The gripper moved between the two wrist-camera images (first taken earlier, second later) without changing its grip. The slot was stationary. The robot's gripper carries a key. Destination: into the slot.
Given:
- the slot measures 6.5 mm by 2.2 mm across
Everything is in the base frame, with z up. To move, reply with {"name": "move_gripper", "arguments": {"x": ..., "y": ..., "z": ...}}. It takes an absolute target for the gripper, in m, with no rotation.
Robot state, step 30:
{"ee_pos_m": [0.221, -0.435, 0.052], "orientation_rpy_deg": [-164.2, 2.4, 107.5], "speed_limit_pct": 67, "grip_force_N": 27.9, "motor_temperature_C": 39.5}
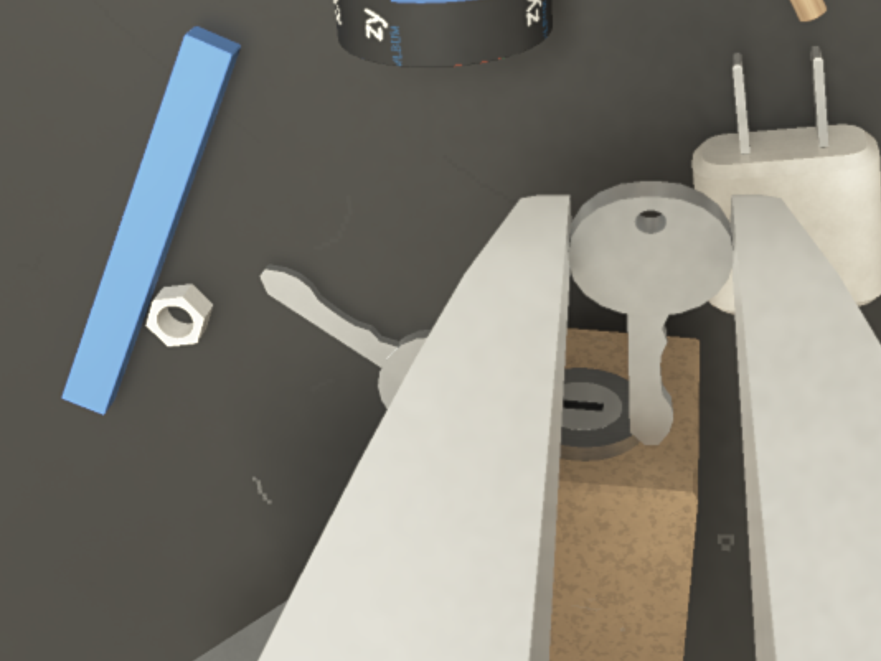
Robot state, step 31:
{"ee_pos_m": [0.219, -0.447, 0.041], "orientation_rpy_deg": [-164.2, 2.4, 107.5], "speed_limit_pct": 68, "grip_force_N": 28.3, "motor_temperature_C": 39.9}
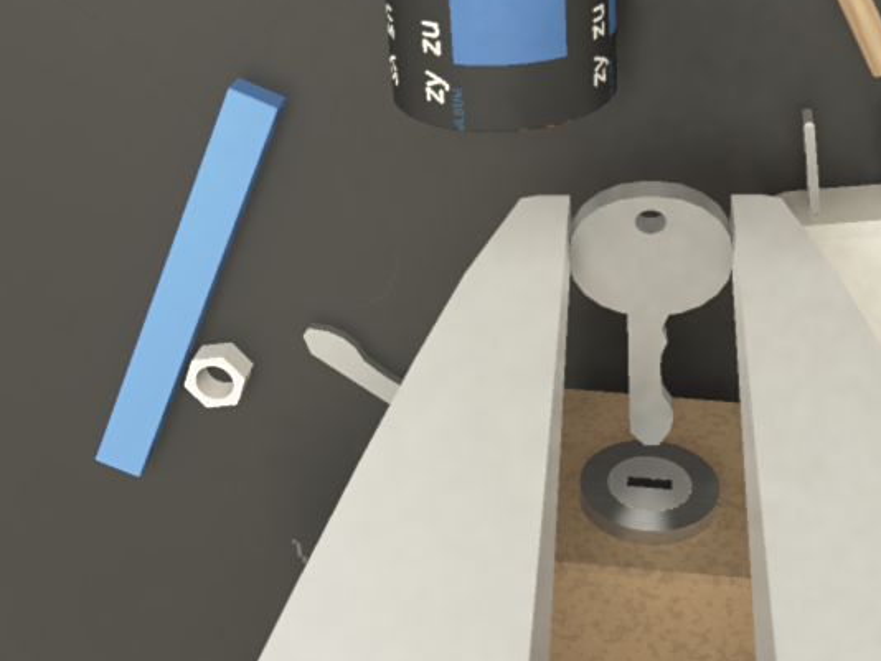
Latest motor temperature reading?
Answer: 39.9 C
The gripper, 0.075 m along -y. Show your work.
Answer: Now at [0.219, -0.447, 0.041]
Move by [0.000, -0.075, 0.000]
x: 0.219 + 0.000 = 0.219
y: -0.447 - 0.075 = -0.522
z: 0.041 + 0.000 = 0.041
So: {"name": "move_gripper", "arguments": {"x": 0.219, "y": -0.522, "z": 0.041}}
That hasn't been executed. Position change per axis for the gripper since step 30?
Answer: [-0.002, -0.012, -0.011]
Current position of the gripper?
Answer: [0.219, -0.447, 0.041]
